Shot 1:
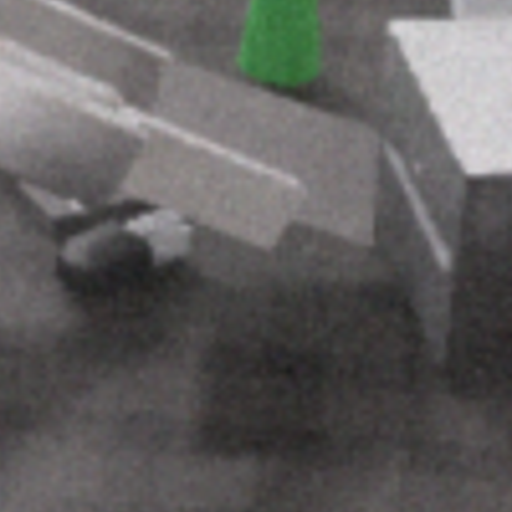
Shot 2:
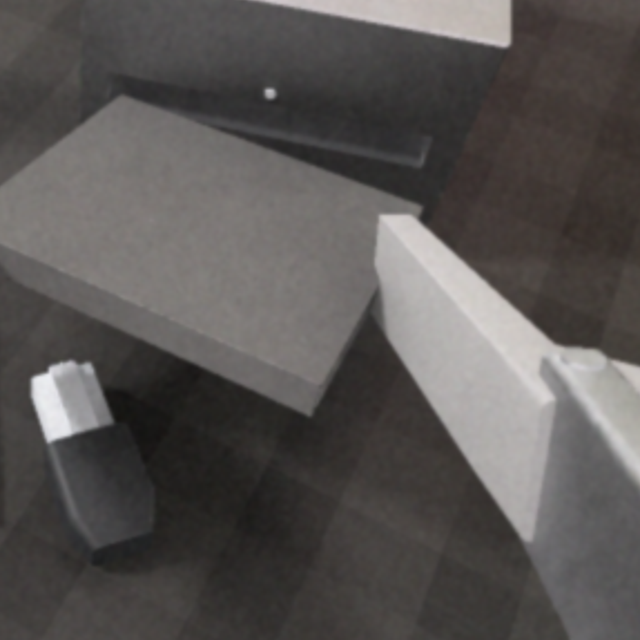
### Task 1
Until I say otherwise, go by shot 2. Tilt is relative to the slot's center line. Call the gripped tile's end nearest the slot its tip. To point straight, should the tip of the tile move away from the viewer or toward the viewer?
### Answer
toward
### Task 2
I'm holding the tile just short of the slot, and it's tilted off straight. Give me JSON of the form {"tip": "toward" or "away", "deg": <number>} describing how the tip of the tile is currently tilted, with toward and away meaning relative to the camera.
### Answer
{"tip": "away", "deg": 16}
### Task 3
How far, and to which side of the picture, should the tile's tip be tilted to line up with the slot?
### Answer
16° to the left
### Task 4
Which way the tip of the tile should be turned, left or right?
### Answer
It should be turned to the left.
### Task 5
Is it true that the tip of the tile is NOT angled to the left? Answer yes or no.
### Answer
yes
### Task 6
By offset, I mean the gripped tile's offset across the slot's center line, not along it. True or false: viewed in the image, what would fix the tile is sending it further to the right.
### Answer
False
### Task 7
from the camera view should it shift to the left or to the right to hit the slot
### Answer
to the left
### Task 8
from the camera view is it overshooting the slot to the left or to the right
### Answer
to the right
